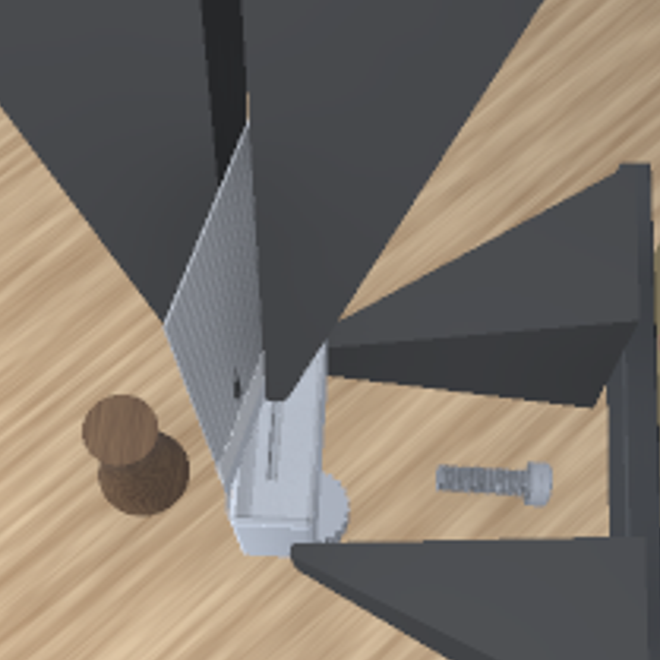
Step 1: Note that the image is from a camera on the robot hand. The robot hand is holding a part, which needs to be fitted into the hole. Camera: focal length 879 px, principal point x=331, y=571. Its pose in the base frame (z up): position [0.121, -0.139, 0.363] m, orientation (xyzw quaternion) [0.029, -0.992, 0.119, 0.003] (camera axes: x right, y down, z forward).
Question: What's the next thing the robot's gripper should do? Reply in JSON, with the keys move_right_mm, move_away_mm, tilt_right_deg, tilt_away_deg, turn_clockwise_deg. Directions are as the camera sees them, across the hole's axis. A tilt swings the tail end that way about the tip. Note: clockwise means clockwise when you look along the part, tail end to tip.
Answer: {"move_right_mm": 3.2, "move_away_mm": 9.9, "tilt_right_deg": 0, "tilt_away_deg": 0, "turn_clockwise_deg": -15}

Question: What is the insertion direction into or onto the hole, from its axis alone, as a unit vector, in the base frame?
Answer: [-0.02, 0.00, -1.00]

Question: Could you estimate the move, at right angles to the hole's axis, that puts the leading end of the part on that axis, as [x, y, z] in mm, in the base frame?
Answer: [-0.6, -10.4, 0.0]

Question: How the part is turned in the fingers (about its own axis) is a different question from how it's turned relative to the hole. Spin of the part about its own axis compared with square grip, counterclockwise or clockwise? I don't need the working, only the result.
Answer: Clockwise

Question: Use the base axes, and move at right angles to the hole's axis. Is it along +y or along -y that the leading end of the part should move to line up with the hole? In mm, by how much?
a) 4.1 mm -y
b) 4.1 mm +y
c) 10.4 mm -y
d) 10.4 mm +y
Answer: c

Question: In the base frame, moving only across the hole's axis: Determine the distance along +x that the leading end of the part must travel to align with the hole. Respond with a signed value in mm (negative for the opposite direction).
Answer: -0.6
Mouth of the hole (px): x=276, y=406
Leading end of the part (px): x=256, y=415
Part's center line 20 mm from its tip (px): x=240, y=343
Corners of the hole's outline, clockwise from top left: x=278, y=337, x=286, y=337, x=275, y=478, x=266, y=478
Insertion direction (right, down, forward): [0.01, 0.24, 0.97]
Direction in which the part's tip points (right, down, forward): [0.01, 0.24, 0.97]
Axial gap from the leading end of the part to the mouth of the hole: 19.8 mm
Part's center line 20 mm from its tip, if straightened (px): x=240, y=343
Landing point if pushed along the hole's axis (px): x=268, y=467
